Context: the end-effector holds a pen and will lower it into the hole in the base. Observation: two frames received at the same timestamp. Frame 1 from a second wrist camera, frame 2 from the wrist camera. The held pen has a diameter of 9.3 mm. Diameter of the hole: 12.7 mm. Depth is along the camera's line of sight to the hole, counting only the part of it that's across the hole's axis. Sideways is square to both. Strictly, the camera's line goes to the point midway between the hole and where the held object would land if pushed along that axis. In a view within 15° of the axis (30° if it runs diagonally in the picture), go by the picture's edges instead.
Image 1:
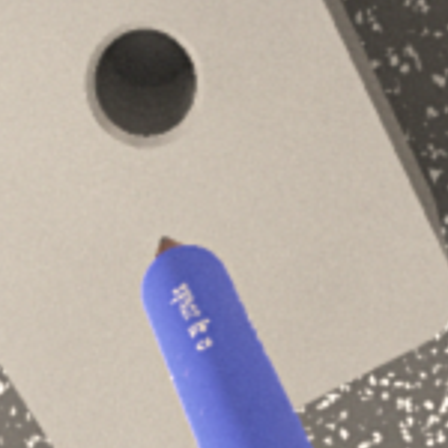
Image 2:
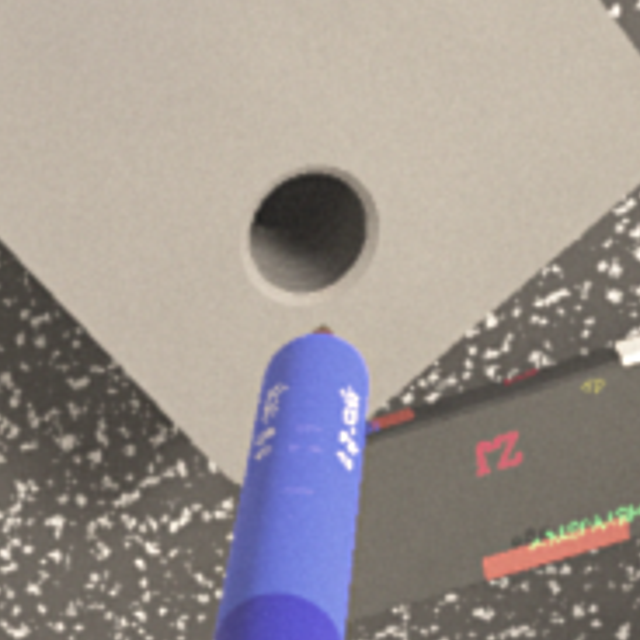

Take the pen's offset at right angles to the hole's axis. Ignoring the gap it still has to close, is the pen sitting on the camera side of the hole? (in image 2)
Yes
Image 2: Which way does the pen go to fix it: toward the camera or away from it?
Away from the camera, 5.8 mm.
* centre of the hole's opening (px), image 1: [145, 85]
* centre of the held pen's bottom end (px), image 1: [164, 240]
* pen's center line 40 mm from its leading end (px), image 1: [236, 406]
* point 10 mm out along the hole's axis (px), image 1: [143, 110]
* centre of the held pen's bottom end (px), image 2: [323, 329]
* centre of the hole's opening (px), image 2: [309, 237]
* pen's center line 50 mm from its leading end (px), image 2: [286, 579]
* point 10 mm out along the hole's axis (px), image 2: [322, 270]
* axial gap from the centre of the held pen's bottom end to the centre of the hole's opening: 38.0 mm
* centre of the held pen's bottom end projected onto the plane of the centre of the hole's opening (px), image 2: [272, 195]
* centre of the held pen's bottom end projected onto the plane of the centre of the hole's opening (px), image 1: [170, 131]
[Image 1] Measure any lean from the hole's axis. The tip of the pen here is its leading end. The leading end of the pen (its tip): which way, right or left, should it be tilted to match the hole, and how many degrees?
Right, 11°
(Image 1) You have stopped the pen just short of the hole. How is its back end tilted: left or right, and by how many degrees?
Right, 11°
